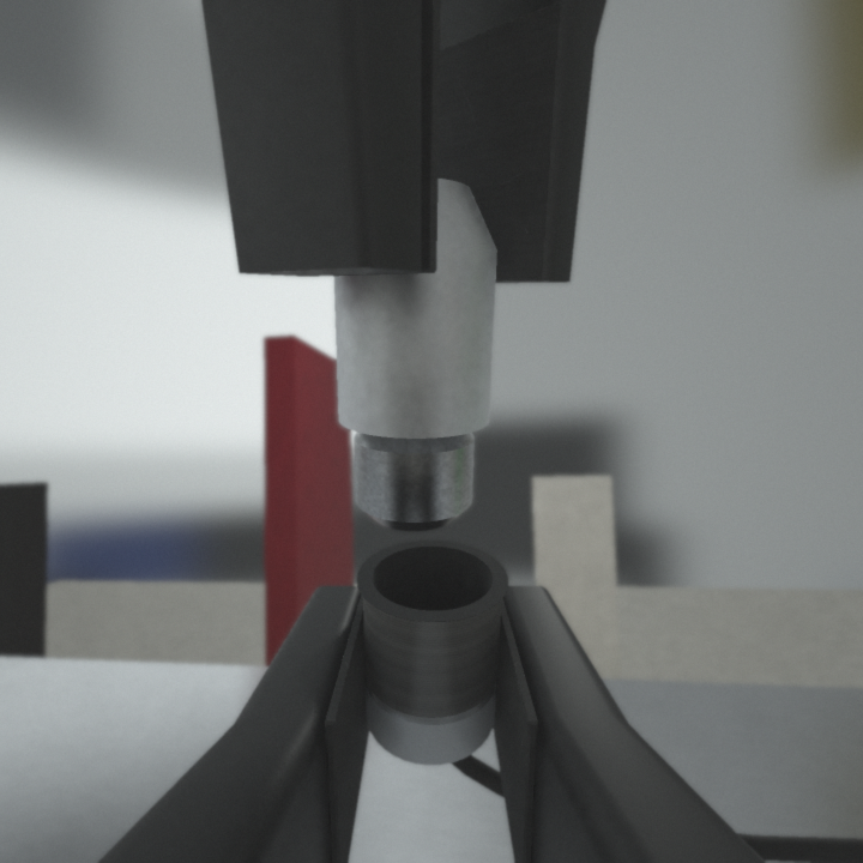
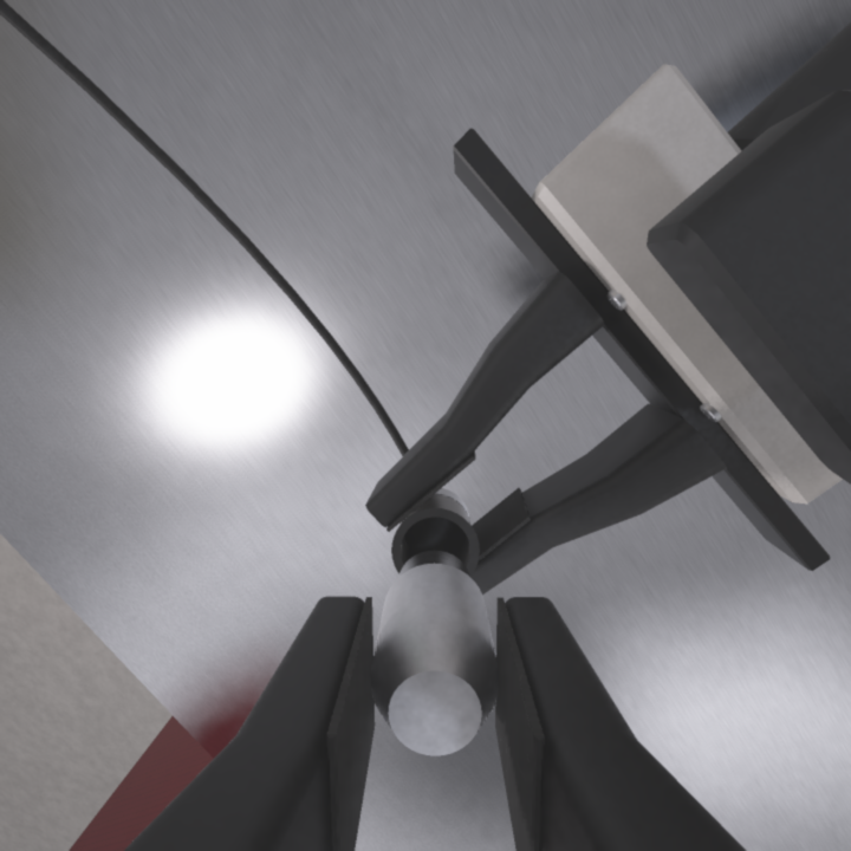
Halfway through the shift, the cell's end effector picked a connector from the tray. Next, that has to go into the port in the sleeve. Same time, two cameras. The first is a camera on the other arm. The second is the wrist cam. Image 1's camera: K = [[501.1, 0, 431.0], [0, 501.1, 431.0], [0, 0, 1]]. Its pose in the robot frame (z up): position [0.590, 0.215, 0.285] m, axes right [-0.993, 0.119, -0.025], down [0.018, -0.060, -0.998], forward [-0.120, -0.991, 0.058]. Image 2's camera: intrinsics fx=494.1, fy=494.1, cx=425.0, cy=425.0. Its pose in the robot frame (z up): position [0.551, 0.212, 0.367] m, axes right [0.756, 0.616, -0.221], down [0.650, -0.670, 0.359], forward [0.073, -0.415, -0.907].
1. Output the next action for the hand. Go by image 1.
Shift the connector 3 mm right and 3 mm to the near side. Then slide it straight in.
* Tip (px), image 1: [414, 513]
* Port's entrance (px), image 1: [432, 575]
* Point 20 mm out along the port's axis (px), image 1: [434, 439]
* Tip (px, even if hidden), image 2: [434, 581]
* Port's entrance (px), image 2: [435, 550]
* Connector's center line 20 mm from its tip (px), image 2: [434, 628]
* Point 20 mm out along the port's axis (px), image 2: [435, 588]
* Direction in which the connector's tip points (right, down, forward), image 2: [0.02, -0.13, 0.99]
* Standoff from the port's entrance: 8 mm
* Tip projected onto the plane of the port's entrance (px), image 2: [434, 566]
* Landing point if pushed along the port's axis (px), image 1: [413, 564]
